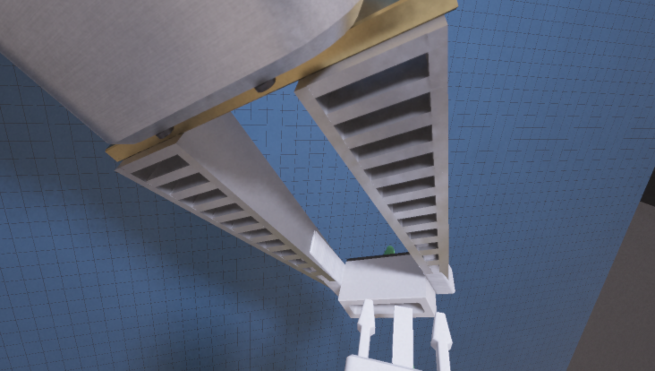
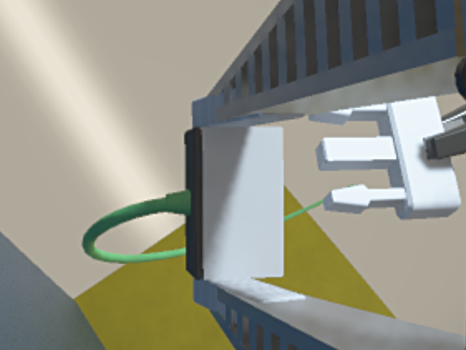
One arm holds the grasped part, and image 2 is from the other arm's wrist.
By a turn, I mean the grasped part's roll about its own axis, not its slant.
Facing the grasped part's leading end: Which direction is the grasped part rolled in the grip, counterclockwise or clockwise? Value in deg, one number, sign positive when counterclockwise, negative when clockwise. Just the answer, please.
27
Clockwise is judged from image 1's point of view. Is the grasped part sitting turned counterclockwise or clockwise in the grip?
clockwise
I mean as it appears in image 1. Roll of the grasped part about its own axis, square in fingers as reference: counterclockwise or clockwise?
clockwise
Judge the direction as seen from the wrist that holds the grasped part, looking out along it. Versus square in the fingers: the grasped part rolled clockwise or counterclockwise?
clockwise
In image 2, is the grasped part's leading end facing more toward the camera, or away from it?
toward
